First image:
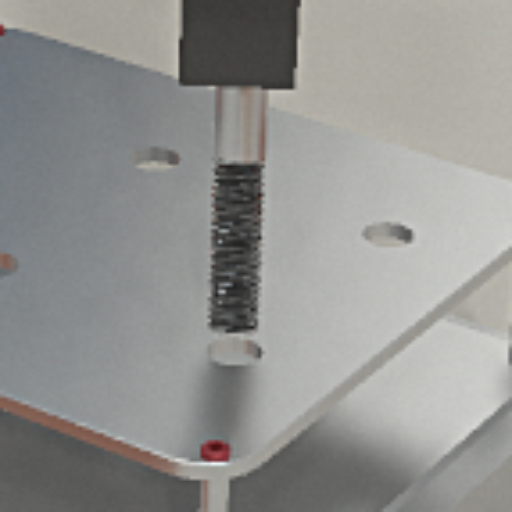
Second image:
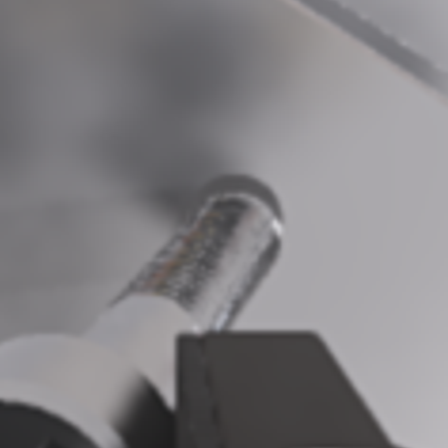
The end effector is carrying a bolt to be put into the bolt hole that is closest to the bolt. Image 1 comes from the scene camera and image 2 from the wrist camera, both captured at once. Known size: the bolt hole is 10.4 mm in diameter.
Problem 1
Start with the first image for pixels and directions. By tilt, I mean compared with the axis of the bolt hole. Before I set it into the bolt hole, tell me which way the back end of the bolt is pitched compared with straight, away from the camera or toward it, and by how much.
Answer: Away from the camera by 19°
